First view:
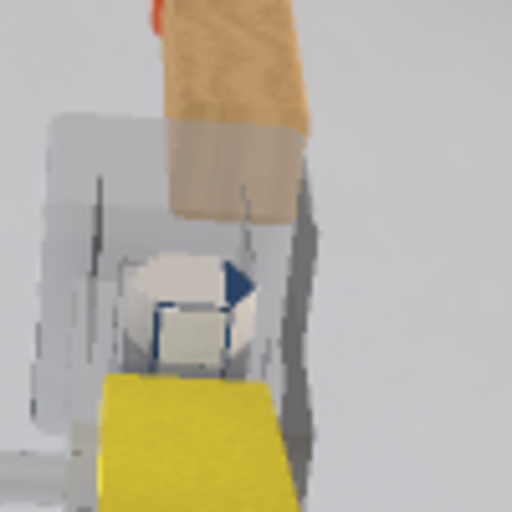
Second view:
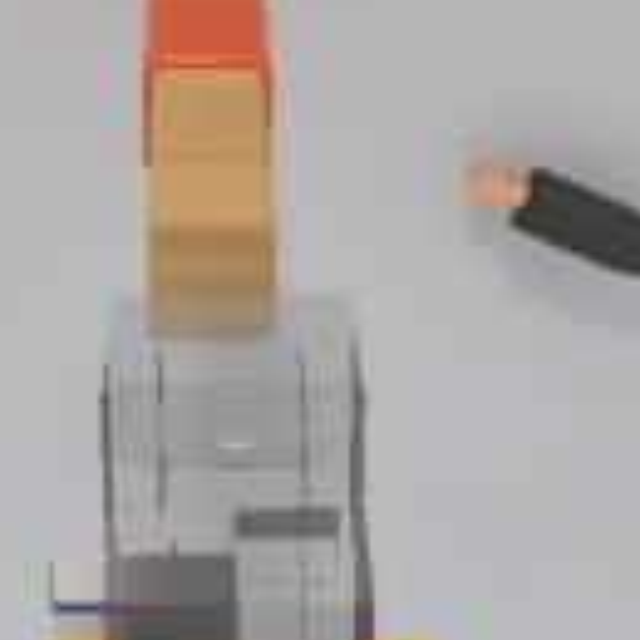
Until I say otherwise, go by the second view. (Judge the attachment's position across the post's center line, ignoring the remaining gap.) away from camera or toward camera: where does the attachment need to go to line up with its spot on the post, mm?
toward camera, 8 mm

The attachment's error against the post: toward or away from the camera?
Away

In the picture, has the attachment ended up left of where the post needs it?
No

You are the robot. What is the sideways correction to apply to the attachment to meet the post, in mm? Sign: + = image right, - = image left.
-2 mm

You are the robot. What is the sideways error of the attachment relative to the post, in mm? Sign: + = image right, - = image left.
+2 mm
